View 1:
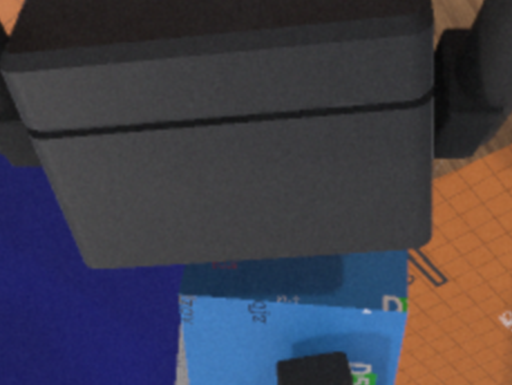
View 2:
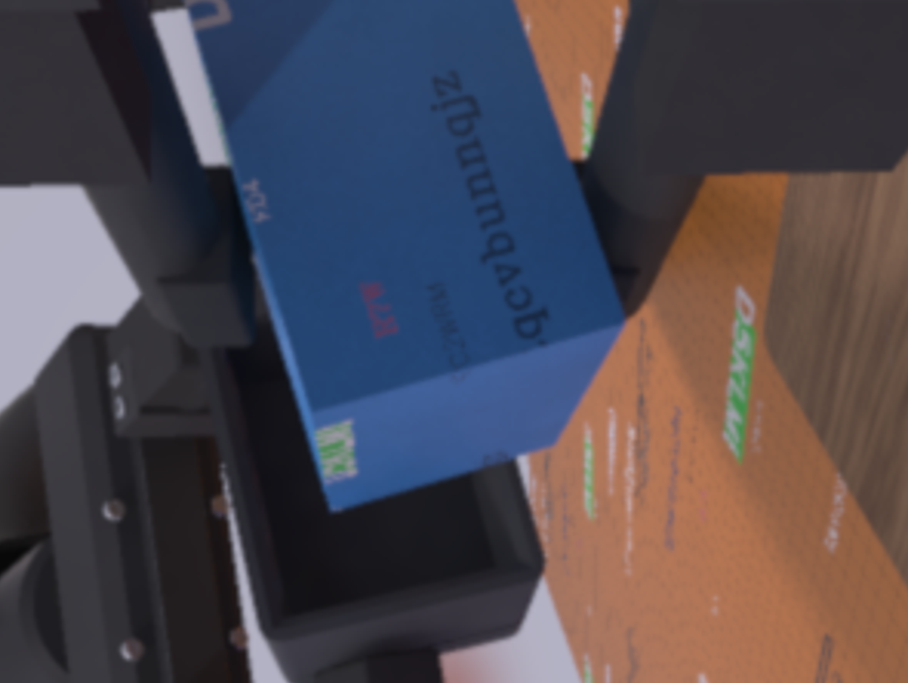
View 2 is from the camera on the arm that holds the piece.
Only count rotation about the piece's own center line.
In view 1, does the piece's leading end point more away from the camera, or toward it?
Toward
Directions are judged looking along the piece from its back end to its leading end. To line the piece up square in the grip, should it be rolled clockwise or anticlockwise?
Clockwise
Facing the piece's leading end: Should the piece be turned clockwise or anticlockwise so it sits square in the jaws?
Anticlockwise
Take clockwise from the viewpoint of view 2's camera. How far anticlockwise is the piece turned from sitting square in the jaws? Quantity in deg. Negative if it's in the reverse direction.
16
